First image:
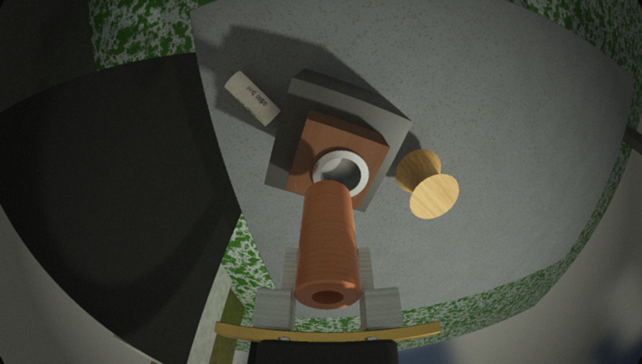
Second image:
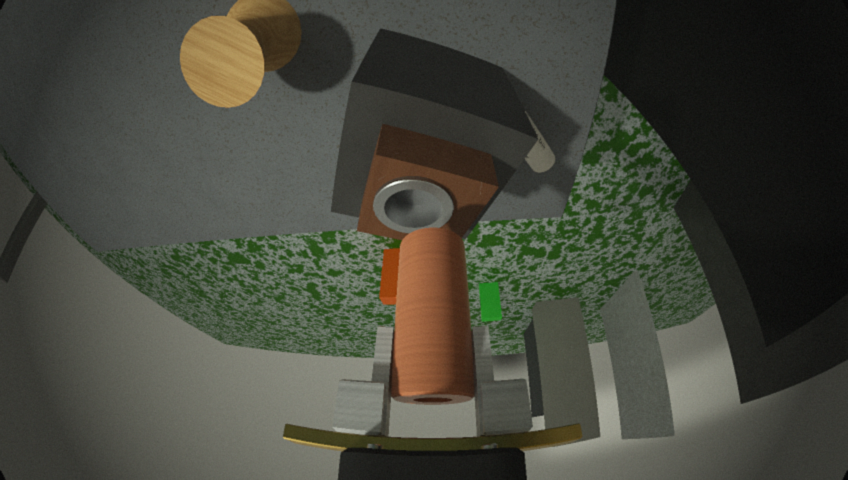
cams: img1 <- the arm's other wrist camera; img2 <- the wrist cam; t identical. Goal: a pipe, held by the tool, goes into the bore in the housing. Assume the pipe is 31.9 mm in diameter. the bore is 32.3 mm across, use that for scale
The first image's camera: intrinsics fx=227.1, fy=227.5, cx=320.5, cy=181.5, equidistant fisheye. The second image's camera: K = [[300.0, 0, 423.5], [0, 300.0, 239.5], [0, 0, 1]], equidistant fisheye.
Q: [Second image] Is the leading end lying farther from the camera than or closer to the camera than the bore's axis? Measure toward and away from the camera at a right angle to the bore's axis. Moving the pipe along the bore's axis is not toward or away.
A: Closer
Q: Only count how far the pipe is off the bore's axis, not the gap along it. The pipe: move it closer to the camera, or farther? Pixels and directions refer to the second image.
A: Farther
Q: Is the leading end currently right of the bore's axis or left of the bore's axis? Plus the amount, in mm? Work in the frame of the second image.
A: Right, 10 mm
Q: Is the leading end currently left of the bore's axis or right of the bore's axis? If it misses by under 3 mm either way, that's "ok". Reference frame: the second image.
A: Right
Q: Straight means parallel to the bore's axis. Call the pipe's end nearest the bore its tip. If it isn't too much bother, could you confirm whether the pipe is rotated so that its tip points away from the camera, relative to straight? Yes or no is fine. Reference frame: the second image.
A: Yes
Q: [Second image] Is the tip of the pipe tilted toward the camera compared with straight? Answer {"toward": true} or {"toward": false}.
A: {"toward": false}
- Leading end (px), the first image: [327, 199]
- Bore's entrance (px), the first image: [340, 176]
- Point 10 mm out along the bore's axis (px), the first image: [341, 183]
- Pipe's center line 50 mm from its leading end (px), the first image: [327, 259]
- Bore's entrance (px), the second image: [413, 209]
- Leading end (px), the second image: [432, 248]
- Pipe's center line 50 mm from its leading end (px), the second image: [432, 346]
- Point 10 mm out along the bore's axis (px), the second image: [412, 224]
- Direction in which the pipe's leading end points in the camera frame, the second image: [0.01, -0.78, 0.62]
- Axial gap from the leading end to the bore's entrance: 27 mm
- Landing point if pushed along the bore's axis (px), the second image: [432, 207]
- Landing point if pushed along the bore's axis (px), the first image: [327, 178]
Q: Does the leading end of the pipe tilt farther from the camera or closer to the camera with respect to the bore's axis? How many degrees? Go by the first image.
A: Closer, 3°
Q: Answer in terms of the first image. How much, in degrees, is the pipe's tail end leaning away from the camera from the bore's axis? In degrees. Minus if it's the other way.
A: 3
